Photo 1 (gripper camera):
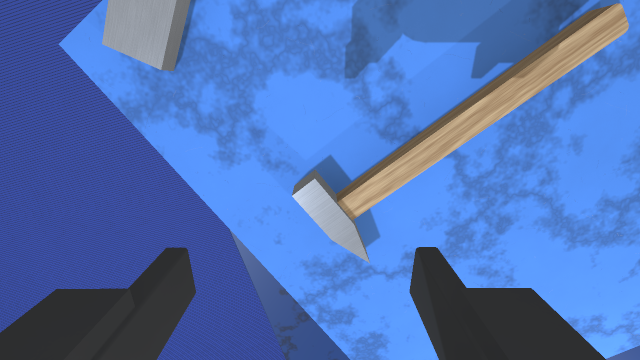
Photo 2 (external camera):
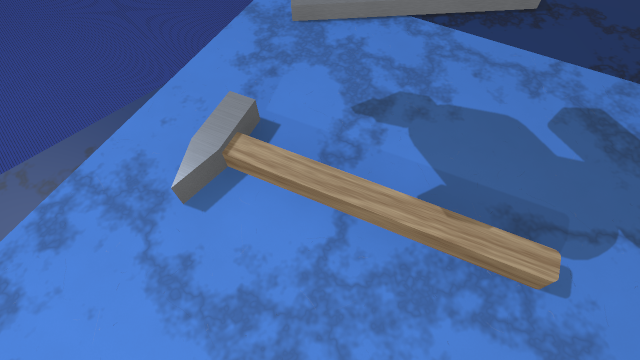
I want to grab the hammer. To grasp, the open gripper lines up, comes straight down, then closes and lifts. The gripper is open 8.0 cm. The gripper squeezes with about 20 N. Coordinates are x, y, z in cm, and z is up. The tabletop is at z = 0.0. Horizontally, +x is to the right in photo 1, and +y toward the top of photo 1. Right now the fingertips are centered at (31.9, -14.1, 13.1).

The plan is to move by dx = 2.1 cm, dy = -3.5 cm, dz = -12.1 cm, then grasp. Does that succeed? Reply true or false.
true
